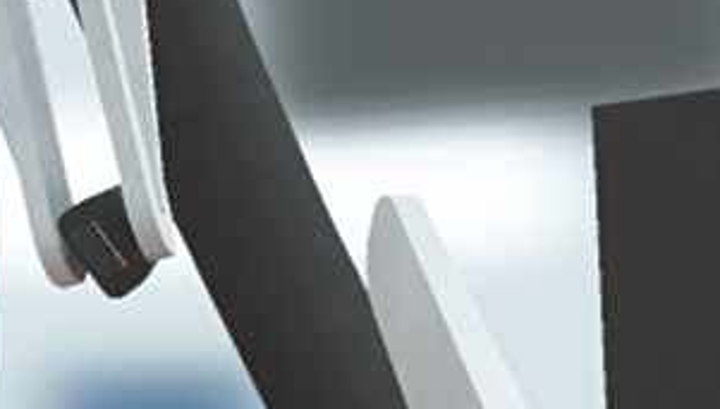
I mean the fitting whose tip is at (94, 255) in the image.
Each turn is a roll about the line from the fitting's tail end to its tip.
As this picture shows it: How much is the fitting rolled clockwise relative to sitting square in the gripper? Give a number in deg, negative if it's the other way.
-20
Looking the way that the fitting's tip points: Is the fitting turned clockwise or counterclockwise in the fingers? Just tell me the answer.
clockwise
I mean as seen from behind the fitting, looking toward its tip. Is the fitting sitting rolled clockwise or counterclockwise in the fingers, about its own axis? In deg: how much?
20 deg clockwise
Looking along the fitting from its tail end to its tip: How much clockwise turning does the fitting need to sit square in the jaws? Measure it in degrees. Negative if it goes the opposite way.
-20
